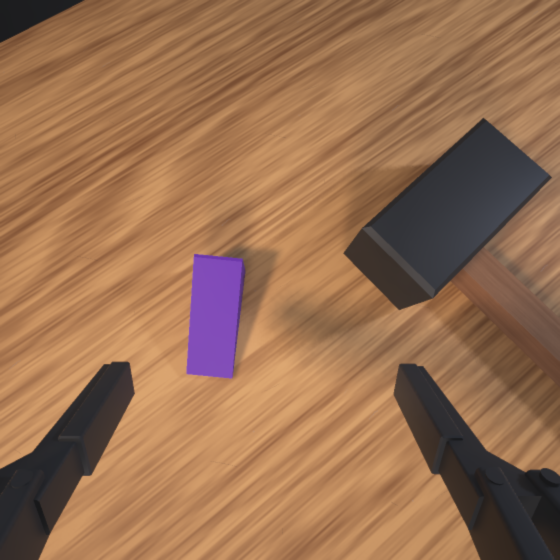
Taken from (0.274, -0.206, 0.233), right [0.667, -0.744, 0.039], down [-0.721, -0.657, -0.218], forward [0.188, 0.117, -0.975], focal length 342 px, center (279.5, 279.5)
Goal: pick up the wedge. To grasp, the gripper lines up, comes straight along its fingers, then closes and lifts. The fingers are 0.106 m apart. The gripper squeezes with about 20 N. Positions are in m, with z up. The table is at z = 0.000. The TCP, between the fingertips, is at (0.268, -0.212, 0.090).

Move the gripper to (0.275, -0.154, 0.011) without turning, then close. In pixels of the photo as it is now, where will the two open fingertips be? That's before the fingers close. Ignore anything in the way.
(126, 299) and (289, 301)

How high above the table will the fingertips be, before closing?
0.011 m

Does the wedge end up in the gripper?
Yes.

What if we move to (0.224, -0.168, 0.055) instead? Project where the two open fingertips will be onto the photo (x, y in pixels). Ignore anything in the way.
(31, 381) and (249, 382)

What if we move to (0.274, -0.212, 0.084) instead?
(149, 364) and (400, 366)

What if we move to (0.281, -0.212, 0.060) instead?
(175, 354) and (389, 355)
